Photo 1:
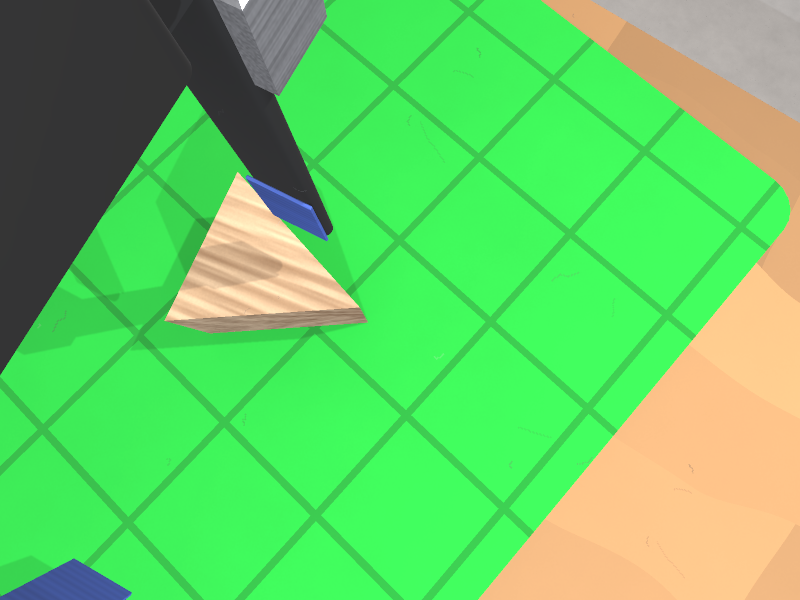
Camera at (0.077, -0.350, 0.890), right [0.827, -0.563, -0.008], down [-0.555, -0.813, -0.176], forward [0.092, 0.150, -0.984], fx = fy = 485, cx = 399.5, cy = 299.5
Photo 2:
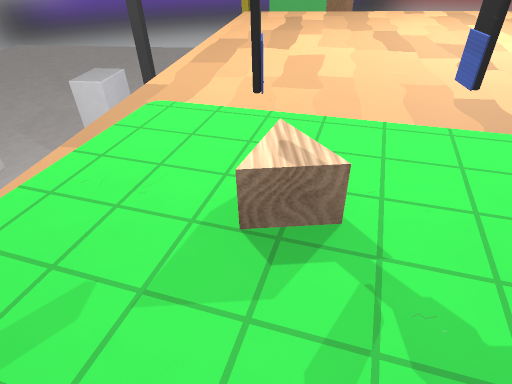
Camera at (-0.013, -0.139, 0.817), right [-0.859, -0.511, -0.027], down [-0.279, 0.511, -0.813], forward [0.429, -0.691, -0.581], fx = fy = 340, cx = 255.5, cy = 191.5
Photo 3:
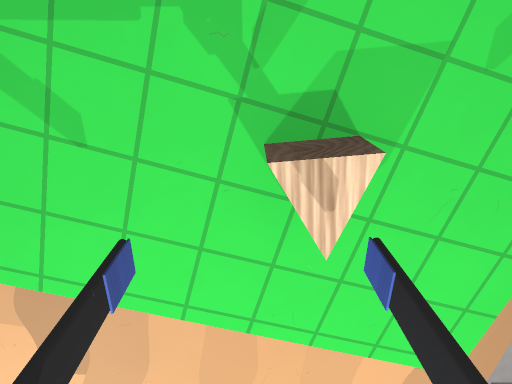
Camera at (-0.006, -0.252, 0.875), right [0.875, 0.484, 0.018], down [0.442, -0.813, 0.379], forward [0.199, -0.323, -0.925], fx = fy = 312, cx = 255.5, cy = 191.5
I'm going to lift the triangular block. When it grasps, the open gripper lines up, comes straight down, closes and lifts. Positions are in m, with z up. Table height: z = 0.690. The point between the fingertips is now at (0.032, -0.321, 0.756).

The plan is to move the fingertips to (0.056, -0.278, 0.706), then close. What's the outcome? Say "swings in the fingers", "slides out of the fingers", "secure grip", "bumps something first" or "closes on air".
secure grip
